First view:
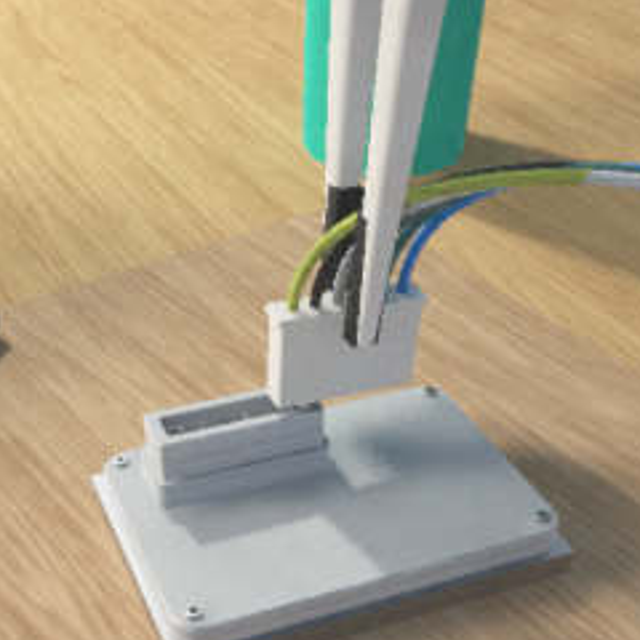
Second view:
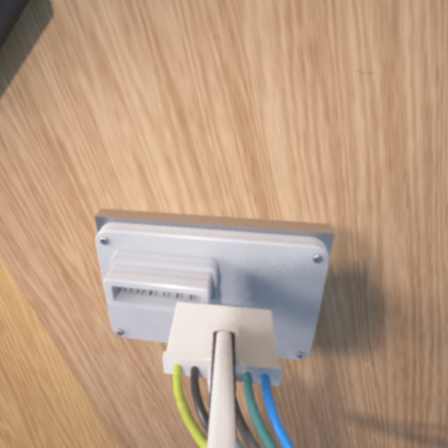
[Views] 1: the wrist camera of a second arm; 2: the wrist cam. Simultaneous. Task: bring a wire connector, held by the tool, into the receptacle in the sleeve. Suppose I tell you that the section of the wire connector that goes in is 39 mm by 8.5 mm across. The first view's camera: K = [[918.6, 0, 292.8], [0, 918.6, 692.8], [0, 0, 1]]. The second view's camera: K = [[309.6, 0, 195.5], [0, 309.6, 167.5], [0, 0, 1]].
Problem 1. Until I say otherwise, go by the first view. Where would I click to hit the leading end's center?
[339, 388]
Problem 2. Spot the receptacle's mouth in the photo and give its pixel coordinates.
[234, 411]
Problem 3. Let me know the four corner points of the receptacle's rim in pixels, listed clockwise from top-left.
[157, 417], [297, 387], [310, 405], [167, 437]
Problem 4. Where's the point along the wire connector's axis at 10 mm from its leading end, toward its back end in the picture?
[343, 353]
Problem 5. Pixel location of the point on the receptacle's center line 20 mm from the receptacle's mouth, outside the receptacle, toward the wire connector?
[232, 340]
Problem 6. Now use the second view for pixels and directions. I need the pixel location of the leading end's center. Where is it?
[223, 312]
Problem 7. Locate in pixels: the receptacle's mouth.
[155, 298]
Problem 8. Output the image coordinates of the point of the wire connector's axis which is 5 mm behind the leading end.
[223, 323]
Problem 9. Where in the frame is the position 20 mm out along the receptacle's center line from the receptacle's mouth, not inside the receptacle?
[141, 340]
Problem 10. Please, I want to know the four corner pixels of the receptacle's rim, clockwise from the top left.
[111, 285], [201, 295], [201, 310], [113, 301]
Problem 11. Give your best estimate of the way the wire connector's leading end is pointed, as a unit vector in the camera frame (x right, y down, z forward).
[0.12, -0.41, 0.90]
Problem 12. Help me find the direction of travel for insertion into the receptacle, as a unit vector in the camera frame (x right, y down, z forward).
[0.15, -0.41, 0.90]
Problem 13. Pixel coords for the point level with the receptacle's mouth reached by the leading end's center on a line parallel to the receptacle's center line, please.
[223, 309]
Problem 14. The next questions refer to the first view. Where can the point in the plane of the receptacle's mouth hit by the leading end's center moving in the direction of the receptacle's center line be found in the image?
[339, 393]
